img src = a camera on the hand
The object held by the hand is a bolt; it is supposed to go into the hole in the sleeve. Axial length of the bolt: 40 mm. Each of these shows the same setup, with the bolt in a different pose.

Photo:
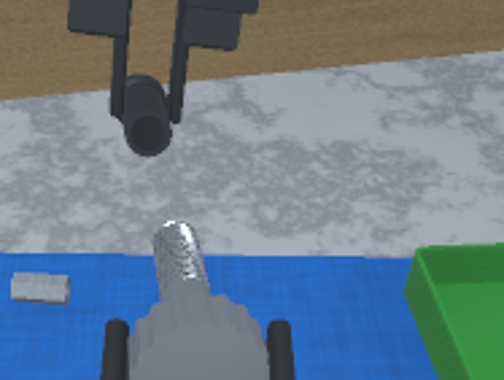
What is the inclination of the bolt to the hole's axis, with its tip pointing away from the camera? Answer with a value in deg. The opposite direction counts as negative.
-3
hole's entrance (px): (148, 133)
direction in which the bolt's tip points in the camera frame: [-0.13, -0.57, 0.81]
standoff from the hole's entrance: 60.0 mm

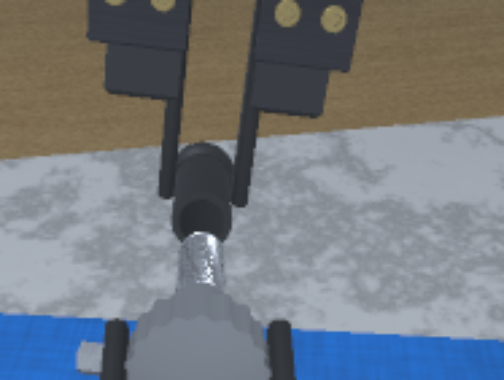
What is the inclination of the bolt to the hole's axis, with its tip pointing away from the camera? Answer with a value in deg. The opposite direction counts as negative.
-2
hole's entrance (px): (201, 221)
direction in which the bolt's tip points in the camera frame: [0.00, -0.52, 0.86]
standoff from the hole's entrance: 9.6 mm

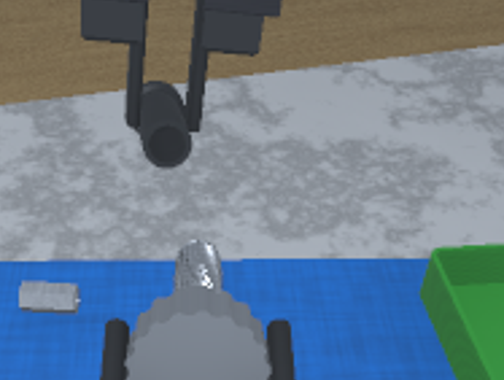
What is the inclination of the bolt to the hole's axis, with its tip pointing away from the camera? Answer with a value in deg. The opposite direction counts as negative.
6
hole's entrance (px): (167, 144)
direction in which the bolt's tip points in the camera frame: [-0.02, -0.47, 0.88]
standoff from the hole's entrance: 50.1 mm

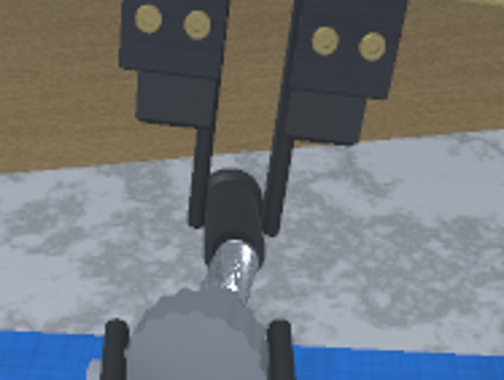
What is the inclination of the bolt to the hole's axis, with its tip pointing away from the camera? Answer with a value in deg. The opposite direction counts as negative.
1
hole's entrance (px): (234, 252)
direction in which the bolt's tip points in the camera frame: [0.17, -0.47, 0.87]
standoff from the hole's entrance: 3.8 mm
